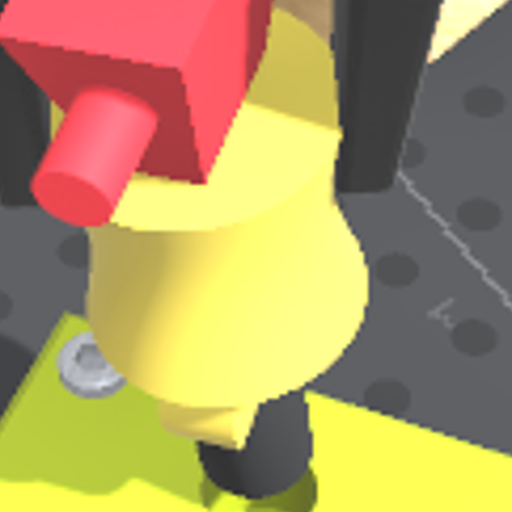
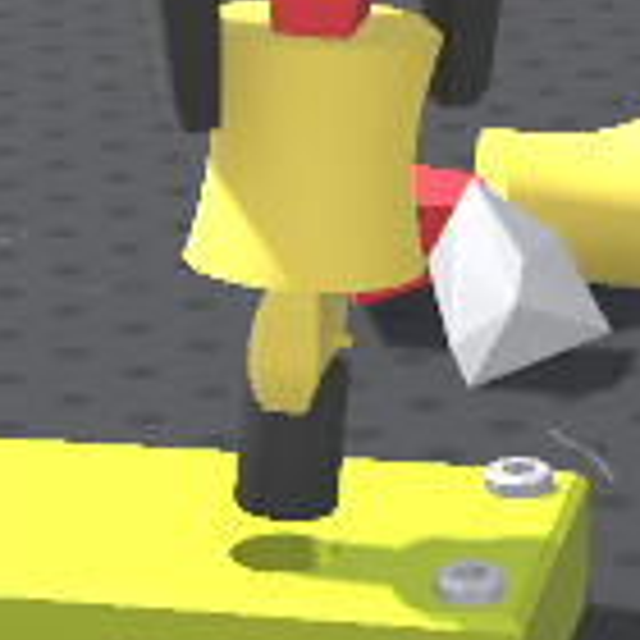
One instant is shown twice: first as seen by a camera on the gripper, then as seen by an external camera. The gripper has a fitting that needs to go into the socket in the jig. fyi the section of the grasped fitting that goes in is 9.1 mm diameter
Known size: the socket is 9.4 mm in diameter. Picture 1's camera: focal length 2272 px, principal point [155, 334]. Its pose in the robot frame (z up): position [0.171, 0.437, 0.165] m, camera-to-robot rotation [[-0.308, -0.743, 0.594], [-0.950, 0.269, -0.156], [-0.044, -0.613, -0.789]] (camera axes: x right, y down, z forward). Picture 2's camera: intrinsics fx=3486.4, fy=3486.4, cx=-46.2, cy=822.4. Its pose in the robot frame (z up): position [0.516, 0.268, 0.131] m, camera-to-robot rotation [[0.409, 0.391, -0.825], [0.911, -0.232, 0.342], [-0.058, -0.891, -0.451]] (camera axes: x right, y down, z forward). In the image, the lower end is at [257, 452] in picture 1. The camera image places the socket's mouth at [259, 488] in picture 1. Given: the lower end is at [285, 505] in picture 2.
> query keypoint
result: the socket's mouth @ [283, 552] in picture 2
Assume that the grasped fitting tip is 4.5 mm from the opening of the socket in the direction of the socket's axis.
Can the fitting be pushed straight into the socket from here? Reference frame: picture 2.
Not yet. Swing the fitting's rear end 4.9 degrees to the left and 3.2 degrees nearer to the camera, pivoting on its lower end. Then push it straight in.
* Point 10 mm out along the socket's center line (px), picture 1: [258, 416]
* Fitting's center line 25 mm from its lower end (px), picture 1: [220, 262]
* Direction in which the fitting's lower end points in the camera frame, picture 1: [0.14, 0.58, 0.80]
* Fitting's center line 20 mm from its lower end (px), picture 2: [302, 280]
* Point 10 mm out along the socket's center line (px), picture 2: [282, 444]
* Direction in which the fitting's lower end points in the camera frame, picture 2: [-0.03, 0.91, 0.41]
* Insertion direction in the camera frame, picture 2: [0.06, 0.89, 0.45]
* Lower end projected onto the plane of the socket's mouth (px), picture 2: [286, 553]
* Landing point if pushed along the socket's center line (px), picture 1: [257, 484]
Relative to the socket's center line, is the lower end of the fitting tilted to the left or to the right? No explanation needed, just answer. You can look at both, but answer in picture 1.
Right
